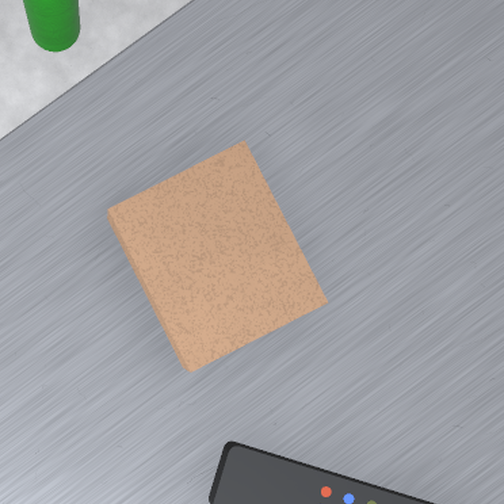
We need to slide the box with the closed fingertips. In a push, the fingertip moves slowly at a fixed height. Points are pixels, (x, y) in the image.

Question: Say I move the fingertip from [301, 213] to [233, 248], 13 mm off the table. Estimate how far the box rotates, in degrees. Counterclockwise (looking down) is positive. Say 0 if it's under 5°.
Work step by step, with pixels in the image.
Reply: In the image, it goes mostly left.
The center of mass is at [212, 258].
The push's line passes through the center of mass.
Pushing left, through the center of mass, slides it with almost no turn.
Answer: 0
